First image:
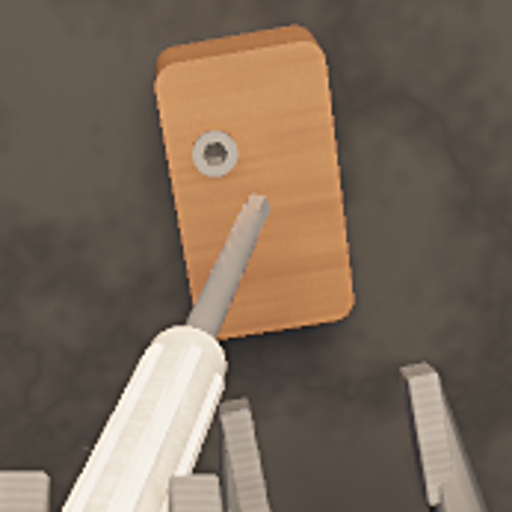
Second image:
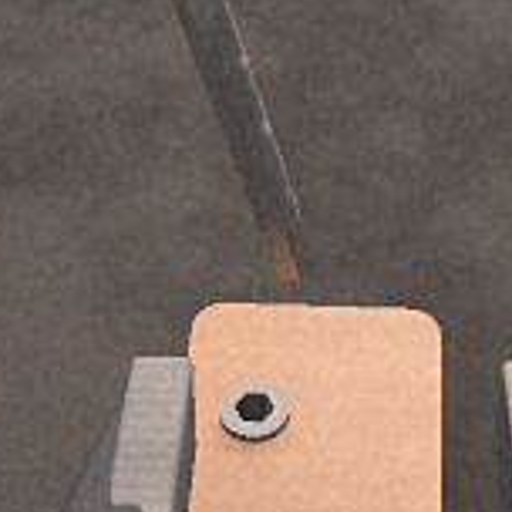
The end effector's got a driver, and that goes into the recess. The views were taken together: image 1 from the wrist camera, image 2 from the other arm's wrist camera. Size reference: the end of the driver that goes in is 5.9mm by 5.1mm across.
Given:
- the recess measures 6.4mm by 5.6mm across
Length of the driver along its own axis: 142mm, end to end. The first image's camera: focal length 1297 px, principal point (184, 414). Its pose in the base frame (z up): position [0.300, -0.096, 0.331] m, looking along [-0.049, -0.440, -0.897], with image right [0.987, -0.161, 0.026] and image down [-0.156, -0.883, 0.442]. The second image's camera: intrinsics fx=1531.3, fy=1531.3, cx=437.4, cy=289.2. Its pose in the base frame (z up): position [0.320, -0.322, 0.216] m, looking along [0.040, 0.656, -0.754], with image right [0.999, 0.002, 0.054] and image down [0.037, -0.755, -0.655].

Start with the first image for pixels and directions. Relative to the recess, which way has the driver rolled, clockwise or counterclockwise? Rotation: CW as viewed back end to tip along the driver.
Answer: Clockwise

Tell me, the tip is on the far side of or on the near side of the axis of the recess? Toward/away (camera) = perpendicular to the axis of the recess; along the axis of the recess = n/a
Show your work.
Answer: The first image: tip at (257, 205), recess at (215, 154)
The second image: tip at (296, 267), recess at (254, 407)
Let g be the gap along the axis, d the offset away from the first image's camera, and s the offset to the right in the first image
s ≈ 7.0 mm
In the first image it looks 12.4 mm out along the axis: 0.26 g + 0.96 d - 0.04 s = 12.4
In the second image it looks 18.6 mm out along the axis: 0.6 g - 0.8 d - 0.05 s = 18.6
Solving: g = 36.1 mm, d = 3.4 mm
Answer: Far side
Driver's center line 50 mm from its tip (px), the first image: (217, 294)
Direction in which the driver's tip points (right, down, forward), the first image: [0.20, -0.46, 0.86]
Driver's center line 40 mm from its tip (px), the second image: (214, 42)
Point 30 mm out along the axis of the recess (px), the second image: (246, 279)
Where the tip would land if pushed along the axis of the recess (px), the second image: (299, 423)
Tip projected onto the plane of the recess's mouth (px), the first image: (246, 161)

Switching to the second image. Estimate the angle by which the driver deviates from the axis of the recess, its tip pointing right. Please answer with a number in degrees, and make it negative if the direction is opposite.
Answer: 13

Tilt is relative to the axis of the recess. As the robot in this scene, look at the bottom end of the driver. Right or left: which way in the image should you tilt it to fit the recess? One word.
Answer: left
